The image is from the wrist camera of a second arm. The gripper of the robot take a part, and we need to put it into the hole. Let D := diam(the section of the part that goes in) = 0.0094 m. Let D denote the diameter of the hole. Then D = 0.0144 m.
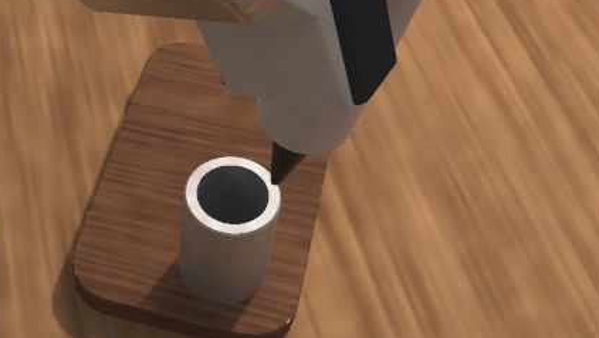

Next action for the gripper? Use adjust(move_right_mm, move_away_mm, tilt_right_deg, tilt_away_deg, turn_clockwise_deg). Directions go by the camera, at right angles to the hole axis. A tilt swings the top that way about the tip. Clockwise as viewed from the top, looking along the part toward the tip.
adjust(-7.4, 7.0, -6, 7, 0)
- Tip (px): (275, 180)
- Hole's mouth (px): (232, 194)
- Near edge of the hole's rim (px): (227, 223)
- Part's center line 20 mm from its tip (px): (301, 121)
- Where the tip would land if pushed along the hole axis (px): (265, 229)
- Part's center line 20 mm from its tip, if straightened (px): (290, 107)
